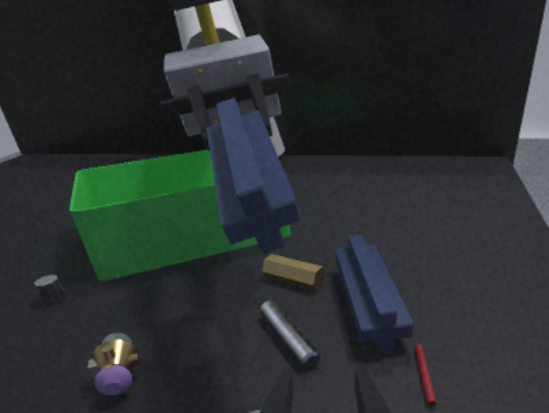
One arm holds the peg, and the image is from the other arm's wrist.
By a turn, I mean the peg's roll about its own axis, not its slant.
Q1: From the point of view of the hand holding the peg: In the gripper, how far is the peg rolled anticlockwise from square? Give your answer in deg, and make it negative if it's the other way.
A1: -6
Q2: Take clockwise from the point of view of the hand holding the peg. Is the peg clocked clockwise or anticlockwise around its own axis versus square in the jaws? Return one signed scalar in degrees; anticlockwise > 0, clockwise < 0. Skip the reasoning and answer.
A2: -6
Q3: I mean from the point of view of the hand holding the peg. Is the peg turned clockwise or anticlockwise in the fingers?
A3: Clockwise
